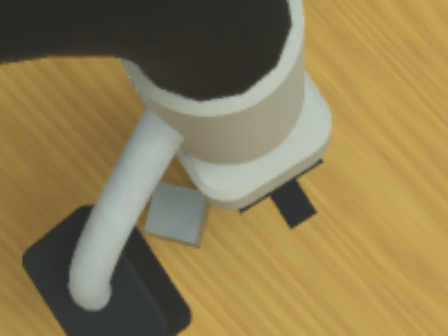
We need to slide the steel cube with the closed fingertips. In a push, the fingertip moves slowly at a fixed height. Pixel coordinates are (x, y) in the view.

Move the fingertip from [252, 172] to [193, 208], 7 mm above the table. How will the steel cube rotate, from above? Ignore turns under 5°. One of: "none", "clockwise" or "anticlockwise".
none
